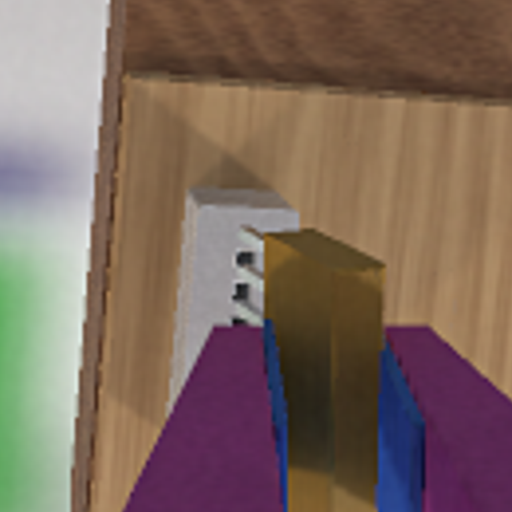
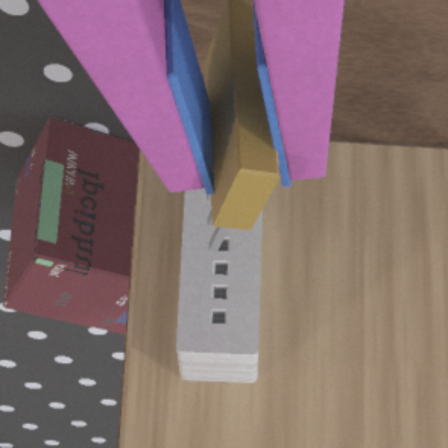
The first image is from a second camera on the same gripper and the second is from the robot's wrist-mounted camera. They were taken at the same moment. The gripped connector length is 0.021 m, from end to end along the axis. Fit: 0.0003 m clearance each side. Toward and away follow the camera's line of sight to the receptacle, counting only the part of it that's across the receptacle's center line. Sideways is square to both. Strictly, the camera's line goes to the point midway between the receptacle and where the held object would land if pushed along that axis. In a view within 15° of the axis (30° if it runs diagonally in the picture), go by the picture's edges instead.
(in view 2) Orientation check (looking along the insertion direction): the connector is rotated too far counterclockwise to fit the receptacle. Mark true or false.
True
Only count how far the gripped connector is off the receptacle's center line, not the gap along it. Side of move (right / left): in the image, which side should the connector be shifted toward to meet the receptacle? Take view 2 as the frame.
Right
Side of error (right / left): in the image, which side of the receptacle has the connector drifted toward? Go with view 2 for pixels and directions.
Left
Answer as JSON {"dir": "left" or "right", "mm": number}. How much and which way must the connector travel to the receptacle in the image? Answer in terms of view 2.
{"dir": "right", "mm": 1.1}
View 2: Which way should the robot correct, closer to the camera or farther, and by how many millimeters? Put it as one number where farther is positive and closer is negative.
-4.9 mm
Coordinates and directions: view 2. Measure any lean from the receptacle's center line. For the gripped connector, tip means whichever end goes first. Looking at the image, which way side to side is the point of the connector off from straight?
Left
